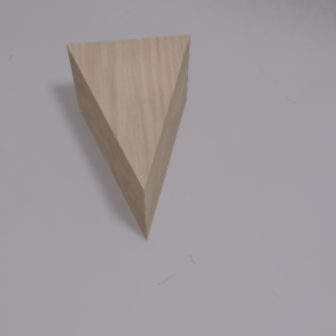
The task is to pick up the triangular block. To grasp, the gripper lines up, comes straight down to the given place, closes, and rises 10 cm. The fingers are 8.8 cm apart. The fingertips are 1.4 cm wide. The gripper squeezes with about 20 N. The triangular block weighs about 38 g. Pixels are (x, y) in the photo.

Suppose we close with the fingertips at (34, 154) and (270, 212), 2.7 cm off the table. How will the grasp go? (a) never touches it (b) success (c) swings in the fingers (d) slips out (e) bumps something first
b
